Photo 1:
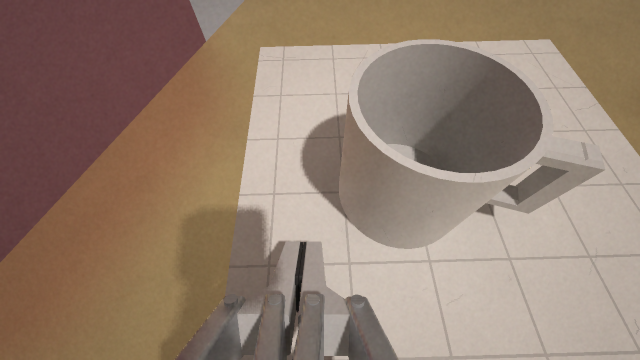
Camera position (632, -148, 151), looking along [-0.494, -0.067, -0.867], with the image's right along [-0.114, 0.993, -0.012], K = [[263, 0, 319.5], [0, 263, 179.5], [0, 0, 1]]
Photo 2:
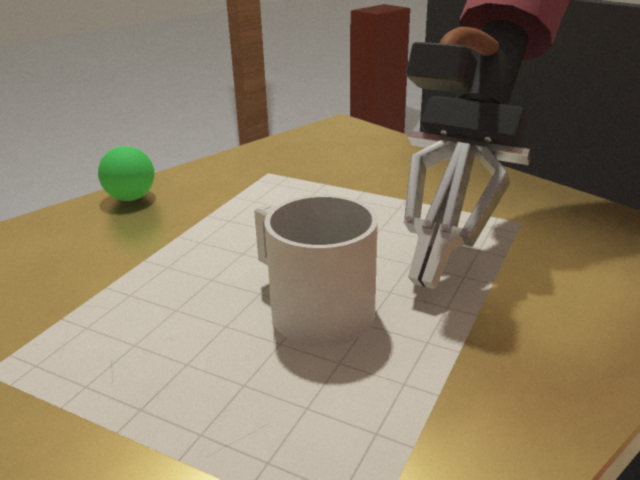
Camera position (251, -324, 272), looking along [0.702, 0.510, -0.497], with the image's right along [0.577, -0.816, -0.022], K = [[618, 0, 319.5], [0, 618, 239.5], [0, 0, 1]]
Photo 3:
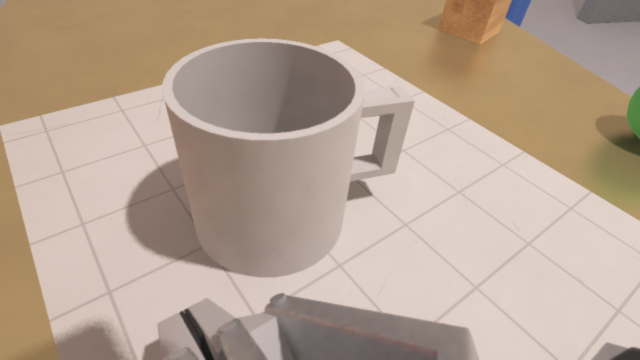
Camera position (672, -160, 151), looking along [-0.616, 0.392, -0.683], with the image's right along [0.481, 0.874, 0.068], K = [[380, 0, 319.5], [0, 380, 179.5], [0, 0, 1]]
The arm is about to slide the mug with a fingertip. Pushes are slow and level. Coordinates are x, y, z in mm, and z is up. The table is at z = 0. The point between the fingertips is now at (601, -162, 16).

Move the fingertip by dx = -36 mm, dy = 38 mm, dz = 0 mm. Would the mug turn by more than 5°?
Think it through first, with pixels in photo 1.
The push goes from (303, 257) to (379, 200).
In photo 1, it goes mostly right.
The center of mass is at (423, 164). Projected to the push's height, it's at (414, 180).
The push's line passes through the center of mass.
Pushing right, through the center of mass, slides it with almost no turn.
Answer: No.
